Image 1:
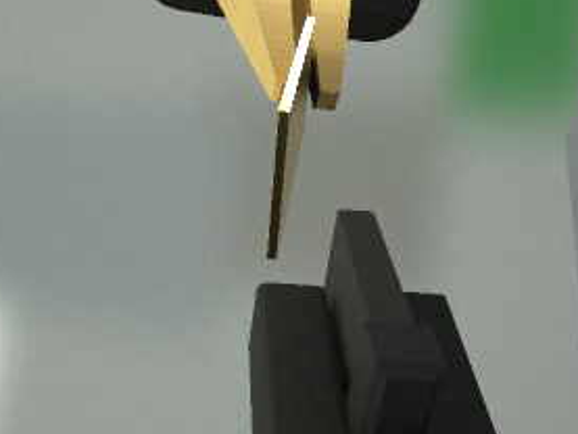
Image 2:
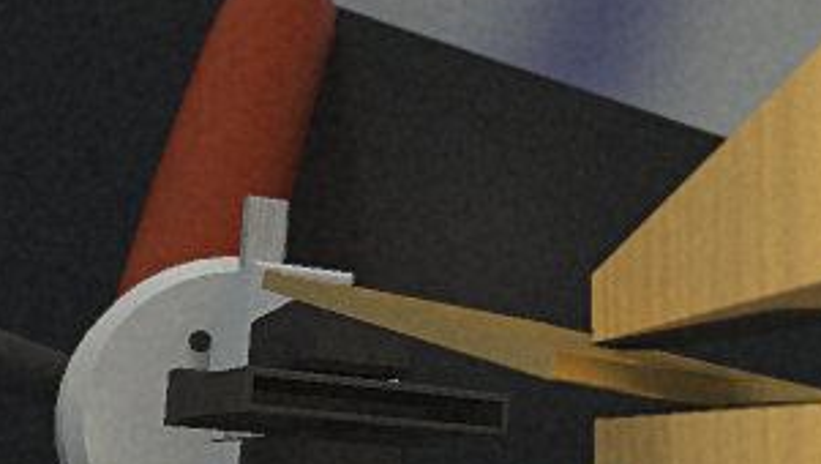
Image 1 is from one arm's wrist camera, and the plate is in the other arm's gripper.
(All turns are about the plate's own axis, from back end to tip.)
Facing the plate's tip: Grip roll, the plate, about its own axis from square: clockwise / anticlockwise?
Anticlockwise

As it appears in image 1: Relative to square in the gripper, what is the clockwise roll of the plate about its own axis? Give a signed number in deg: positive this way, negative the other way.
-8

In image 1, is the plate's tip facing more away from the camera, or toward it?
Toward

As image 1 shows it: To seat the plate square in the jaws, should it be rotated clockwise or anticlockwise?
Clockwise
